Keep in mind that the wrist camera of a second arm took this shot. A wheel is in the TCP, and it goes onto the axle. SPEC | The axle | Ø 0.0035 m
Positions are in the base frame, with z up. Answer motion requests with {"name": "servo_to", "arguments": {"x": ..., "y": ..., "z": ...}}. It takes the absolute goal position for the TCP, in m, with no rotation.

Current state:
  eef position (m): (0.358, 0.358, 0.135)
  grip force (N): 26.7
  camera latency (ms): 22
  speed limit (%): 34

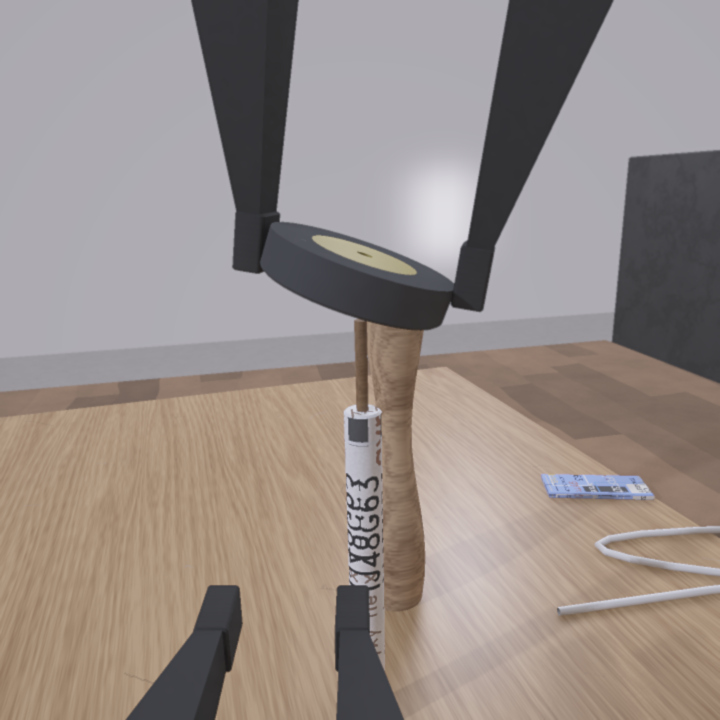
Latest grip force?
26.7 N
